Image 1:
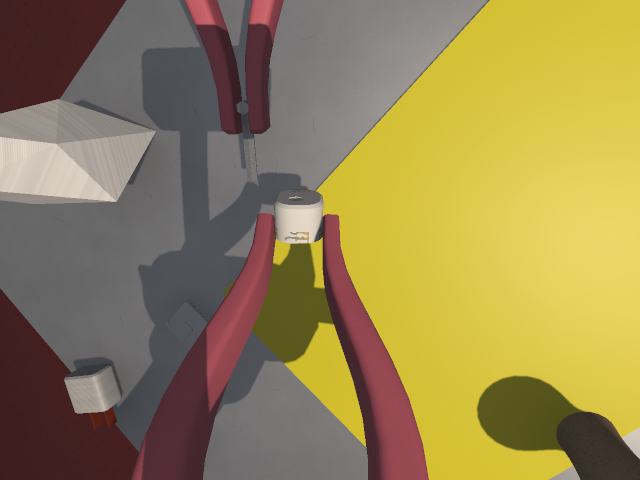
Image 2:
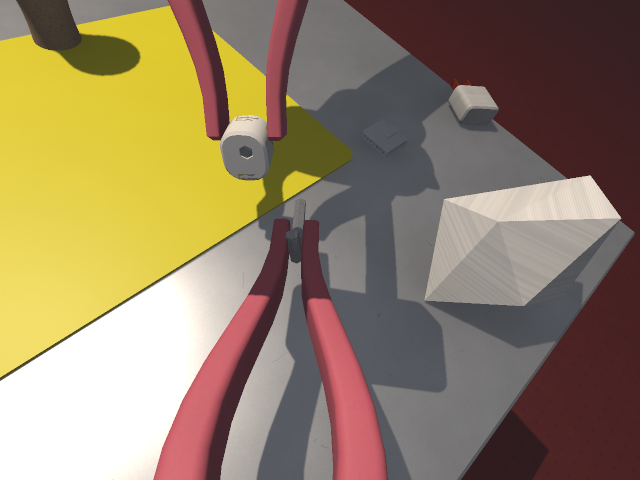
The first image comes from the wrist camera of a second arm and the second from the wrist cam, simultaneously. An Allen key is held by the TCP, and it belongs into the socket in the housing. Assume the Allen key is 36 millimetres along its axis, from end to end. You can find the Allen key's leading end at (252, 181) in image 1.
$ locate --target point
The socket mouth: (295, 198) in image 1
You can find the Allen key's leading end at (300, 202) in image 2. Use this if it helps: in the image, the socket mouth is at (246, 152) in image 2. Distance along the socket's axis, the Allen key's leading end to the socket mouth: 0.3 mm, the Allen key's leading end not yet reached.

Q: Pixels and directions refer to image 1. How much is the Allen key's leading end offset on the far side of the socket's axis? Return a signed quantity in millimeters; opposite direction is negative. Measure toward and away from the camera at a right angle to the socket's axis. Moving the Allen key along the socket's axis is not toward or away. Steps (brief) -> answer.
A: Image 1: leading end at (252, 181), socket at (295, 198)
Image 2: leading end at (300, 202), socket at (246, 152)
Let g be the gap along the axis, d the offset away from image 1's camera, and s the offset to the right in image 1
s ≈ -18.6 mm
In image 1 it looks 8.5 mm out along the axis: 0.95 g + 0.3 d + 0.02 s = 8.5
In image 2 it looks 31.6 mm across the axis (right is positive): 0.57 d - 0.82 s = 31.6
Solving: g = 0.3 mm, d = 28.7 mm
So: +28.7

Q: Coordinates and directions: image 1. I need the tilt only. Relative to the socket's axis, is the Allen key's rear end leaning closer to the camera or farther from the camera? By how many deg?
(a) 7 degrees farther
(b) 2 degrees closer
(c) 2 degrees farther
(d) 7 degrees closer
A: c

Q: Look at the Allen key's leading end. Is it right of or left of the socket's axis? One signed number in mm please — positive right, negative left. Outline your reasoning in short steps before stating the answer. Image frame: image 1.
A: Leading end at (252, 181), socket at (295, 198)
Gap along the axis ≈ 0.3 mm
Pushed straight in, it lands at (252, 181)
Its miss has a component of 42.1 px left
Scale that way ≈ 2.27 px/mm
Offset = 42.1 / 2.27 = 18.5 mm
So: -18.5

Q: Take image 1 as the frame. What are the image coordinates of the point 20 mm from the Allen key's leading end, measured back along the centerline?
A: (248, 137)

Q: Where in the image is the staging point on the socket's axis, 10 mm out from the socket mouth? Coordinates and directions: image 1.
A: (295, 174)

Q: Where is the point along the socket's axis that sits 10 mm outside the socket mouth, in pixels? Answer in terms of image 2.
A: (240, 165)

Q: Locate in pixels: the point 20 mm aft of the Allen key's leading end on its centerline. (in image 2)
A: (298, 231)

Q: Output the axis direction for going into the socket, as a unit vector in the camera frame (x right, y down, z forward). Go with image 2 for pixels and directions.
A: [0.06, -0.69, 0.72]

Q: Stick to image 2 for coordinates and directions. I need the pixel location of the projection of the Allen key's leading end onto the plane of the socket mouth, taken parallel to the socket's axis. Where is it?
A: (300, 201)
